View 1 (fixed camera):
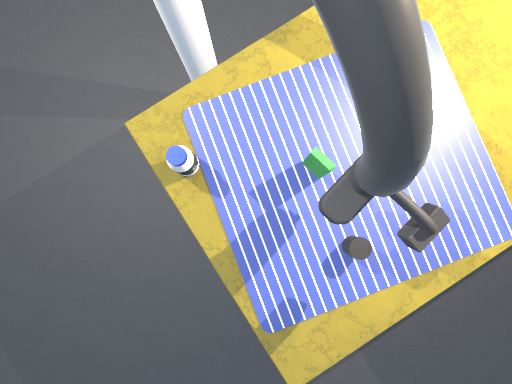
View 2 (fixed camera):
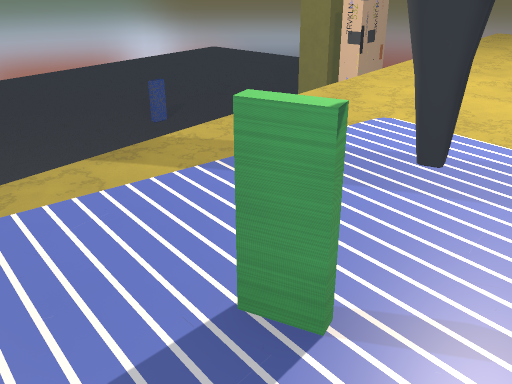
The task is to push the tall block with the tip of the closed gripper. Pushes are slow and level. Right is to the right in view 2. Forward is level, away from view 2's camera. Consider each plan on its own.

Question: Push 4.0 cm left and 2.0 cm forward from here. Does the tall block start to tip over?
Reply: Yes

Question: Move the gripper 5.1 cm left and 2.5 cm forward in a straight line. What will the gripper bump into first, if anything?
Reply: The tall block

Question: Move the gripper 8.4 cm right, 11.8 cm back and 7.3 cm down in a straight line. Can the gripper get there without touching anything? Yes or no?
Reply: No

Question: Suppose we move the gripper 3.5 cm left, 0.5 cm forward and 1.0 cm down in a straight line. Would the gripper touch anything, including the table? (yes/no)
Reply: yes
